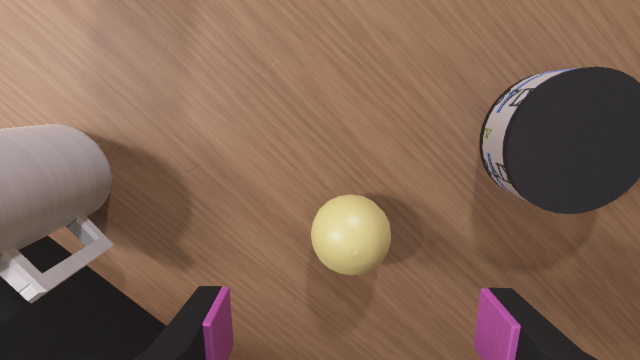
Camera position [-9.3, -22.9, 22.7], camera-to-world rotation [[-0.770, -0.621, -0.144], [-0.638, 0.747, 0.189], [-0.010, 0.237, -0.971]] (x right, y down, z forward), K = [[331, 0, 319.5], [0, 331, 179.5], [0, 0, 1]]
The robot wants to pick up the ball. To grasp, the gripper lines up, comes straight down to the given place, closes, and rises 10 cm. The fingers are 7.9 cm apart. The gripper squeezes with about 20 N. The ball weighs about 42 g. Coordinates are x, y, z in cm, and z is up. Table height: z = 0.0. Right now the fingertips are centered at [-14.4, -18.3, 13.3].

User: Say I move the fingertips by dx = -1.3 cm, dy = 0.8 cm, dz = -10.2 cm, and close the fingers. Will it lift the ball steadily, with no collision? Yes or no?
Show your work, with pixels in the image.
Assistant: Open fingertips: [284, 234] and [409, 235]
Their height above the table: 3.1 cm
Way in: clear.
The fingers overlap it by 2.0 cm from their tips.
Width at the pads: 4.9 cm
Once gripped, the pads press on it about 10° from head-on.
Weight: about 42 g
Center of mass: [350, 234], 0.2 cm horizontally from the middle of where it's gripped
The pads can hold that.
Answer: Yes

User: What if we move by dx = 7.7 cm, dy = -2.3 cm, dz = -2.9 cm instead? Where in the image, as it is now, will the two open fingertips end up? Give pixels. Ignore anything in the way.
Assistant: [120, 104] and [337, 104]

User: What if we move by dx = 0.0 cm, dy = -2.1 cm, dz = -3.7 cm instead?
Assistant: [284, 226] and [473, 226]
